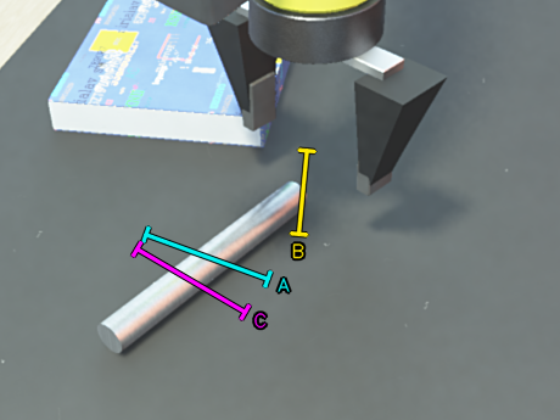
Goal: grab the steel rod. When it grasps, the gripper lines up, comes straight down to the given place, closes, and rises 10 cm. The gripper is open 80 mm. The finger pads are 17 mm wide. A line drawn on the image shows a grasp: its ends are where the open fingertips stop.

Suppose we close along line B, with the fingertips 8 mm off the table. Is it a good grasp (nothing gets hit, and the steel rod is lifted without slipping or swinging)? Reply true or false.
false
